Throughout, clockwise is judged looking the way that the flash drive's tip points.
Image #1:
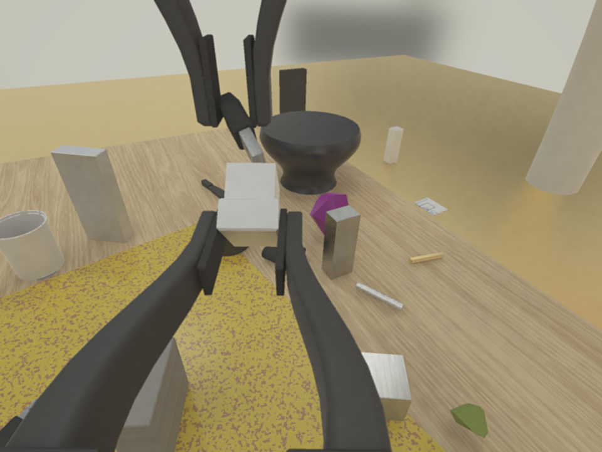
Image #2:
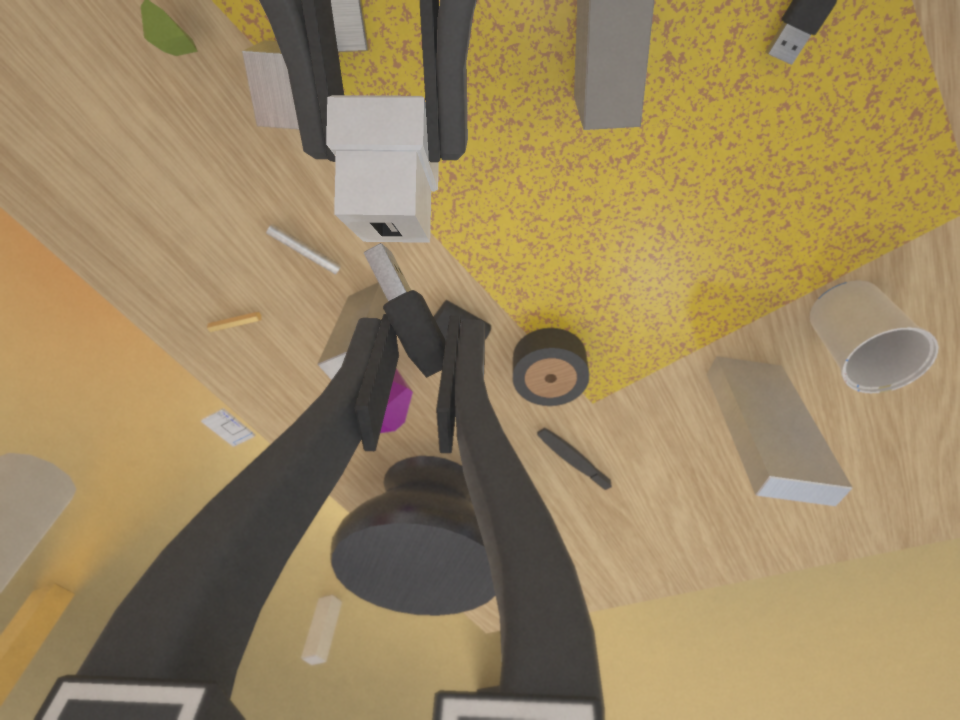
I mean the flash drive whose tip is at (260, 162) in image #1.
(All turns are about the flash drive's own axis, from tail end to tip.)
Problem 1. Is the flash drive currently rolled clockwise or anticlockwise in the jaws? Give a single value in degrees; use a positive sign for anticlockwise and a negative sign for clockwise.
-1
